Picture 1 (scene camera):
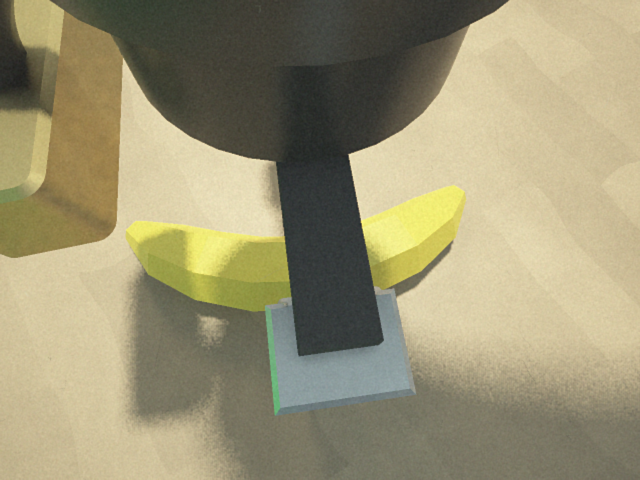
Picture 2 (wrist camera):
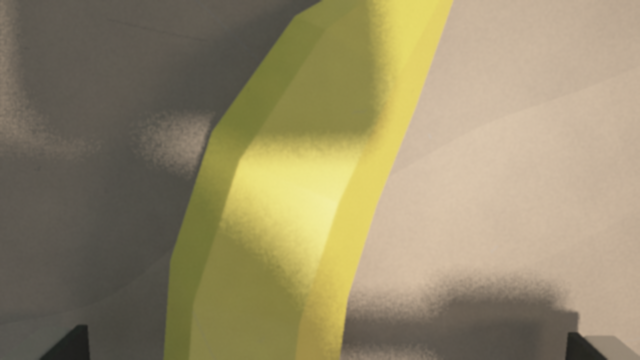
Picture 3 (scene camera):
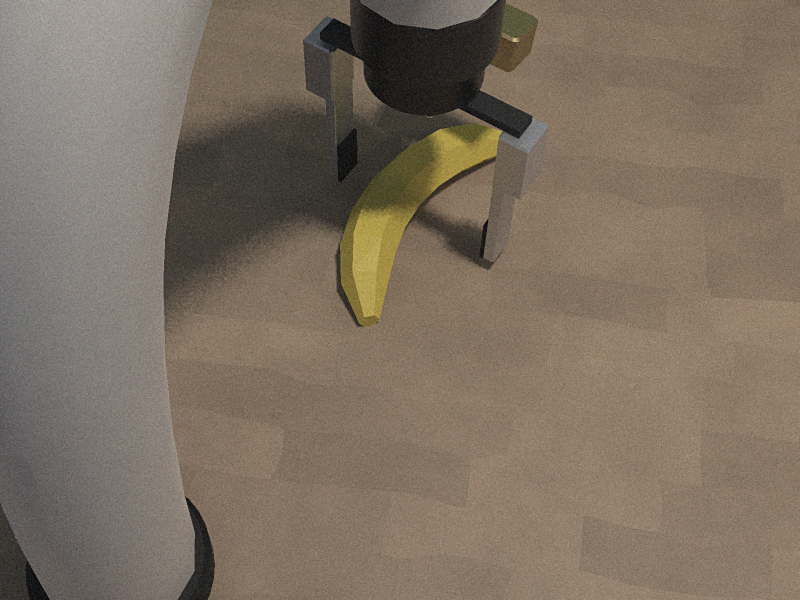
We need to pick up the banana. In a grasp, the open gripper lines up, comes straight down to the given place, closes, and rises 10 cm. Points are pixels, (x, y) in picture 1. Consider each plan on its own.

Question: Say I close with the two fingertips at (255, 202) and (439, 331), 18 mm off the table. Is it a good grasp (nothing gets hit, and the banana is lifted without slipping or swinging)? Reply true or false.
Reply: false

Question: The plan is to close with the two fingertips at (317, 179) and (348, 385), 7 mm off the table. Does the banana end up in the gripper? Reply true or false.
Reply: true

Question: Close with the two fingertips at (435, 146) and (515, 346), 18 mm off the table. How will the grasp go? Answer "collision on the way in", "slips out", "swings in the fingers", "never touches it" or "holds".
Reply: slips out
